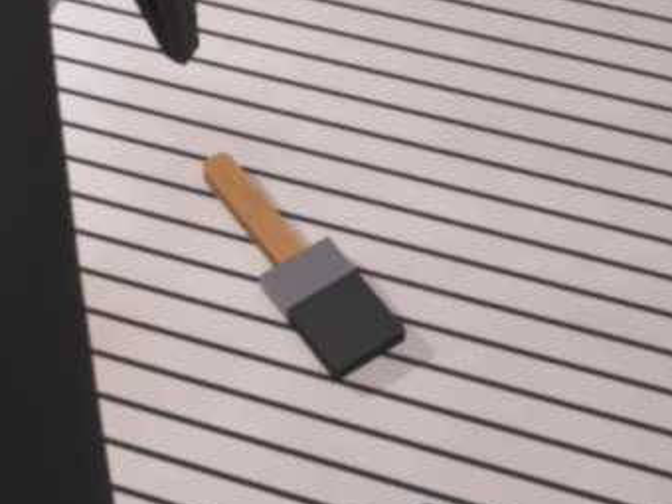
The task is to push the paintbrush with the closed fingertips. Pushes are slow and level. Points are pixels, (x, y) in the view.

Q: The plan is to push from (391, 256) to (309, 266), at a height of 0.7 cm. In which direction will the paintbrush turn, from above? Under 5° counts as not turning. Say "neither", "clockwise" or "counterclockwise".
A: neither

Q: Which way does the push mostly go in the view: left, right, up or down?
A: left
